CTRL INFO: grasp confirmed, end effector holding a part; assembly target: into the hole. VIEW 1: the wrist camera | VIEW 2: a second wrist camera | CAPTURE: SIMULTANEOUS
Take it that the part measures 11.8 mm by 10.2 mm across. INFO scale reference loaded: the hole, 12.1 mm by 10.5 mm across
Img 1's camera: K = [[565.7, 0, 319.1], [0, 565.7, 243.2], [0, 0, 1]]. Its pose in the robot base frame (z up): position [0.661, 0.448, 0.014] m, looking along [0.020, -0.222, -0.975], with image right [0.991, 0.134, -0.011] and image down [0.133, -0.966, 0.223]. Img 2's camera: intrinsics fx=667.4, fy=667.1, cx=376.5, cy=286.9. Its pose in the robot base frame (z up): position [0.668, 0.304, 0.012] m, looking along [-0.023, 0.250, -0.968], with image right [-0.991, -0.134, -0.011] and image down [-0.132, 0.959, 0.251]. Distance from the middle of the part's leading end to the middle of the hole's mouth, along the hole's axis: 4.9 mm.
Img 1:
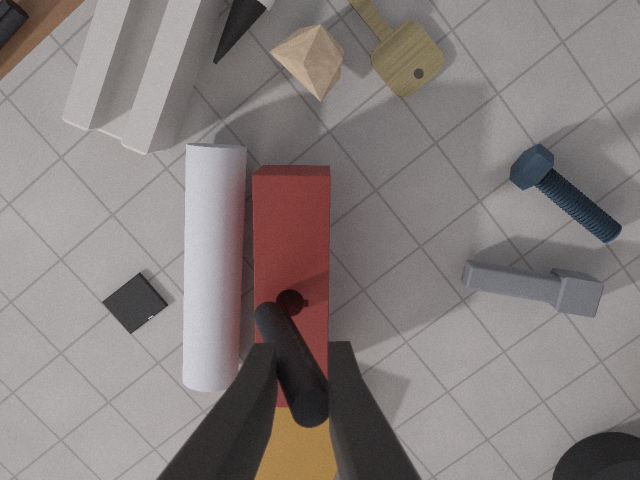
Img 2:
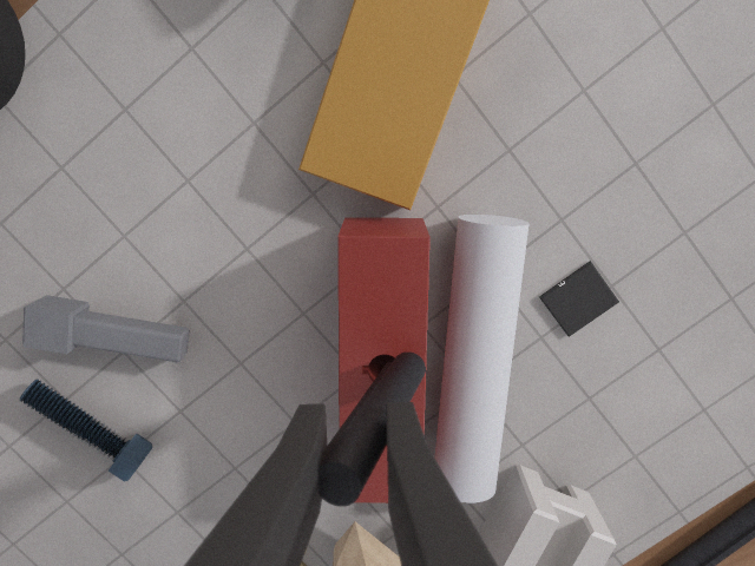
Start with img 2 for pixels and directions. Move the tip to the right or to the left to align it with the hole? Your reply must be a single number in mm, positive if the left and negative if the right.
7.5
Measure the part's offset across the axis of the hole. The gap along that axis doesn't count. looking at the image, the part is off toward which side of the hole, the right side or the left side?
the right side
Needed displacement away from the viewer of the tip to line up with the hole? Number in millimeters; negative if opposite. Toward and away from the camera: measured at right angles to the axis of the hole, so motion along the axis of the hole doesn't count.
2.4
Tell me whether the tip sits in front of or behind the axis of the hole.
In front
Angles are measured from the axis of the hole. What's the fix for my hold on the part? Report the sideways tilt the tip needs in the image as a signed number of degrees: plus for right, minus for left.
-15°
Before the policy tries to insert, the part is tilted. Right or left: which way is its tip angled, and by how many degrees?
Right, 15 degrees
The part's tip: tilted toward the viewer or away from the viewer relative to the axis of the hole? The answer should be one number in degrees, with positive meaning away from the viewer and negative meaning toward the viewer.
1
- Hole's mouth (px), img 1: (289, 303)
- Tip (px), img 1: (268, 314)
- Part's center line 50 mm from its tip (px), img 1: (296, 376)
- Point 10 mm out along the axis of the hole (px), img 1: (287, 312)
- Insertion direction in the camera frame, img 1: [0.01, -0.22, 0.97]
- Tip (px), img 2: (409, 367)
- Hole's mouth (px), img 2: (384, 370)
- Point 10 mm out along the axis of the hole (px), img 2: (384, 382)
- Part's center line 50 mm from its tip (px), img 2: (361, 444)
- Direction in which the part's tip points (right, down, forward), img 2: [0.26, -0.24, 0.93]
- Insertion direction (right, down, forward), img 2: [0.01, -0.25, 0.97]
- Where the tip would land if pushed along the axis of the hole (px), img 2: (408, 361)
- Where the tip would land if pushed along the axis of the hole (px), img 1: (269, 310)
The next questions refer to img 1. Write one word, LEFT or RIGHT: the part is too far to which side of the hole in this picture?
LEFT
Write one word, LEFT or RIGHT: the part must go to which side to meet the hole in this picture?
RIGHT
